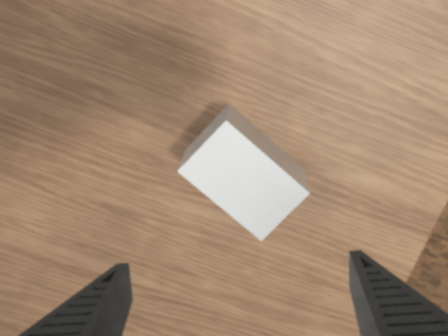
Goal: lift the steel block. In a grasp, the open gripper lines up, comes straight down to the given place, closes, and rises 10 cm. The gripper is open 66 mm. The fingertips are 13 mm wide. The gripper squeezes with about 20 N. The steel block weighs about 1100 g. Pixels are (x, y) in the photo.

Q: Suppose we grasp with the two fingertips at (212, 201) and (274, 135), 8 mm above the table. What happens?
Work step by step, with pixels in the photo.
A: Way in: clear.
The fingers overlap it by 32 mm from their tips.
Width at the pads: 46 mm
Once gripped, the pads press on it head-on.
Weight: about 1100 g
Center of mass: (245, 170), 1 mm horizontally from the middle of where it's gripped
The pads can hold that.
Answer: It's held firmly, and lifts cleanly.
